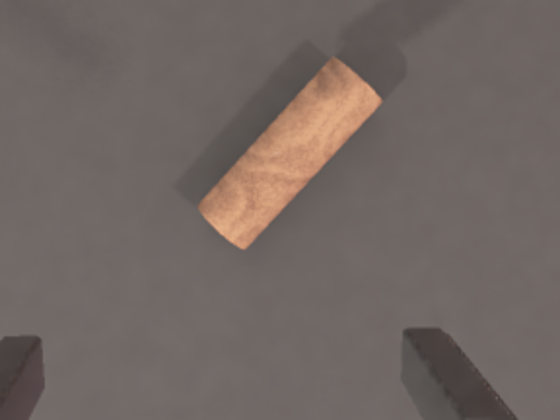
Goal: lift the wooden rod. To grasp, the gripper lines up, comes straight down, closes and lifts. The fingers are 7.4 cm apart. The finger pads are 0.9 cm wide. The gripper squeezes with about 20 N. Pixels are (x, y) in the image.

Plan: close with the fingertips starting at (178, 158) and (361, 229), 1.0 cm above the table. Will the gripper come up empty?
No
